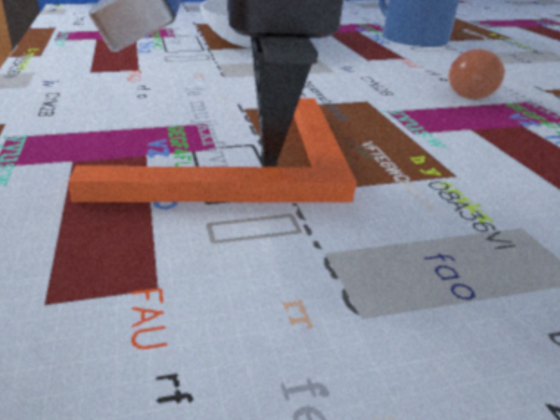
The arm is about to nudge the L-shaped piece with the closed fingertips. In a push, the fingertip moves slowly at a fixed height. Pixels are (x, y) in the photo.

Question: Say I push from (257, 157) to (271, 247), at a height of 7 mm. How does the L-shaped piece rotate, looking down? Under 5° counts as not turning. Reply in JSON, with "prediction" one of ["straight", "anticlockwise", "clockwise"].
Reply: {"prediction": "straight"}
